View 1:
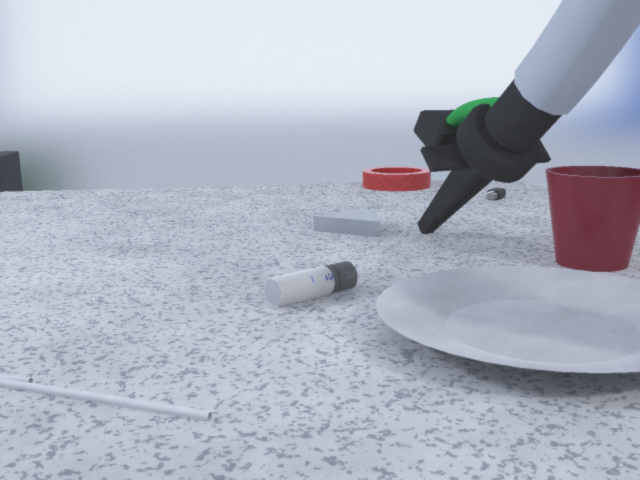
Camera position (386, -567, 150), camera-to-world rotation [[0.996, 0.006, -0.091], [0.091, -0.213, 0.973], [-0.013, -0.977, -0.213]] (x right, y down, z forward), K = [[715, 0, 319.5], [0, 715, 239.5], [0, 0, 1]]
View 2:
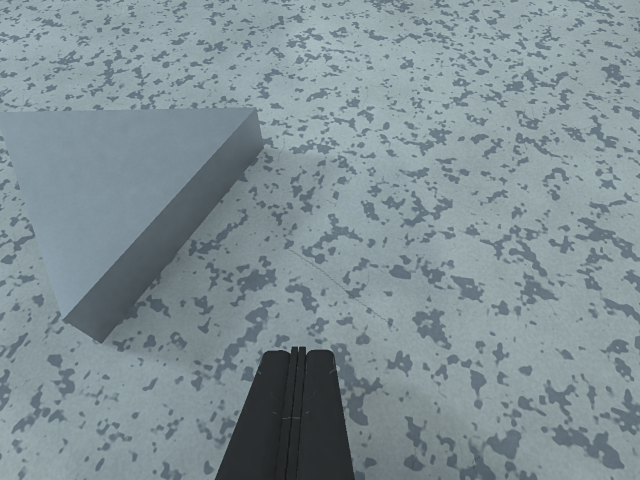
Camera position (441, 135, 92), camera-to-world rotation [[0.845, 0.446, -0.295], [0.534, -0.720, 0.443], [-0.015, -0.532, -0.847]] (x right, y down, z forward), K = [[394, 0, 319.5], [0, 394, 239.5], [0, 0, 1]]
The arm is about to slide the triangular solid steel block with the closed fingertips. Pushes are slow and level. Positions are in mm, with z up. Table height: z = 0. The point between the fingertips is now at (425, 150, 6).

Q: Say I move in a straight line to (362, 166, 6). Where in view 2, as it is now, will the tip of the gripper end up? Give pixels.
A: (147, 198)

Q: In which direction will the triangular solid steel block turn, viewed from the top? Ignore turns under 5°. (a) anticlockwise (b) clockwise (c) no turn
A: c
